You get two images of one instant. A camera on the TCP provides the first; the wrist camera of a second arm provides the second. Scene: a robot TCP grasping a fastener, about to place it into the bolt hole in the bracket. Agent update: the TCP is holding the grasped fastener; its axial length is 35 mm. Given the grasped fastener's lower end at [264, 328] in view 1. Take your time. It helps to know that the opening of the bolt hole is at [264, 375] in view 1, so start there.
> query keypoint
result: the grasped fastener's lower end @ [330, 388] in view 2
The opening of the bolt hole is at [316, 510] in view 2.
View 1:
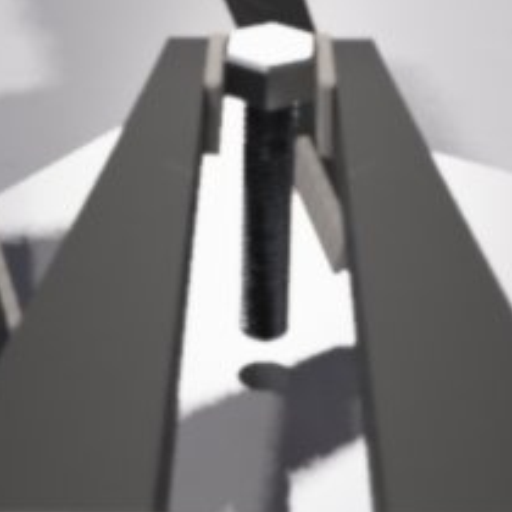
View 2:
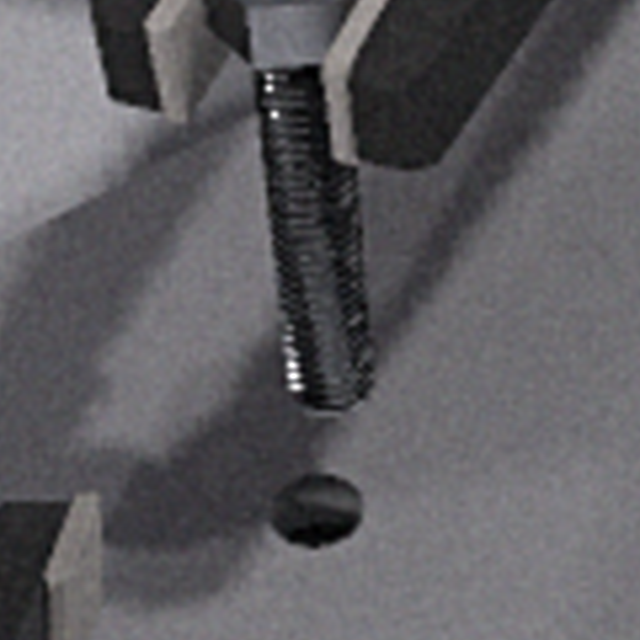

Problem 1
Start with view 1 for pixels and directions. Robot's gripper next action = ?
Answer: Tilt the fastener's top 4° away from the viewer, pivoting on its bottom. Shift the fastener 4 mm away from the viewer. Then push it straight in.
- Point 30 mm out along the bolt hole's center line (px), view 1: [266, 137]
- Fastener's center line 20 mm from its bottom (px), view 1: [267, 172]
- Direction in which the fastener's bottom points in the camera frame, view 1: [-0.01, 0.91, 0.42]
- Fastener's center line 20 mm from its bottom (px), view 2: [309, 154]
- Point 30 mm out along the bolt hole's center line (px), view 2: [273, 193]
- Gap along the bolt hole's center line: 8 mm
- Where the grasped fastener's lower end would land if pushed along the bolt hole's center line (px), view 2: [340, 470]
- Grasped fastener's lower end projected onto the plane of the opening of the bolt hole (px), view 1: [263, 394]
